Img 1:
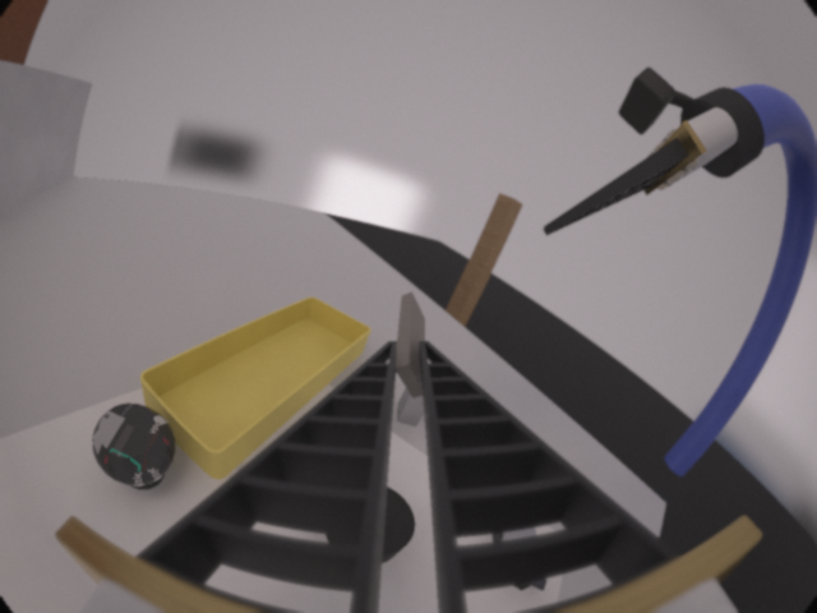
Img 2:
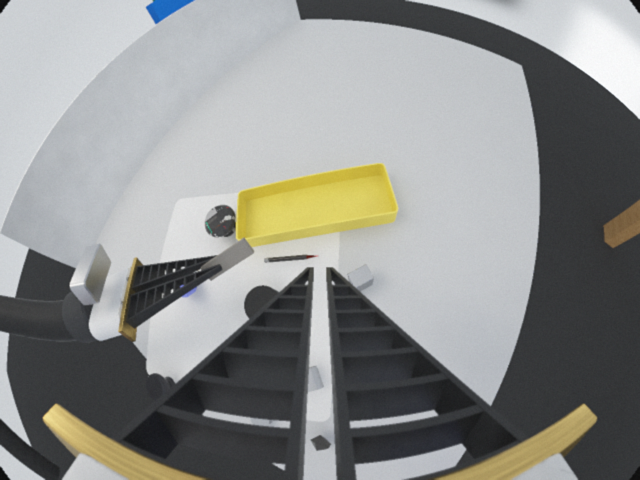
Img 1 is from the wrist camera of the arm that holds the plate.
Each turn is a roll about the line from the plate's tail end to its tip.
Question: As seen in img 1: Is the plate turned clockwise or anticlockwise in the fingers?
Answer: Anticlockwise
